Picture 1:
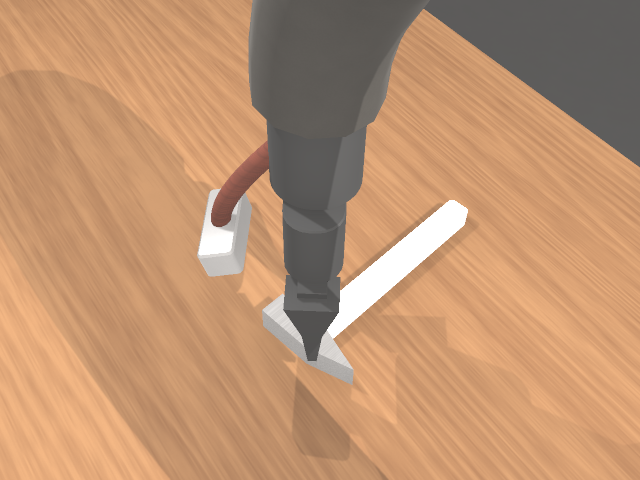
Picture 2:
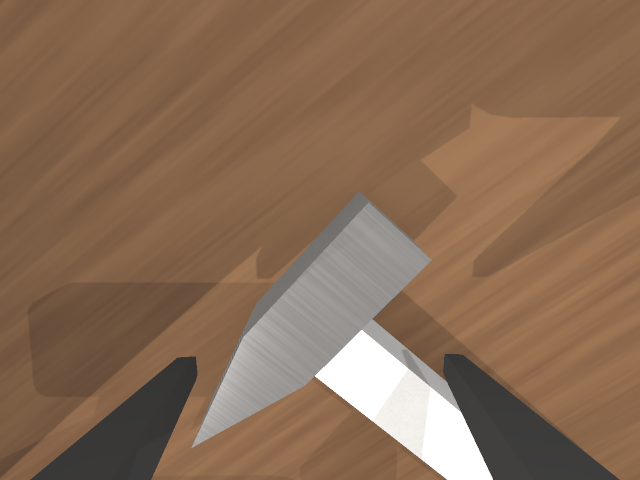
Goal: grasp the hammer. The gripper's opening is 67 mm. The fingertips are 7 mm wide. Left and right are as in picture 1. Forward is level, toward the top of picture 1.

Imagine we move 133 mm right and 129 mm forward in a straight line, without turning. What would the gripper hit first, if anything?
Nothing
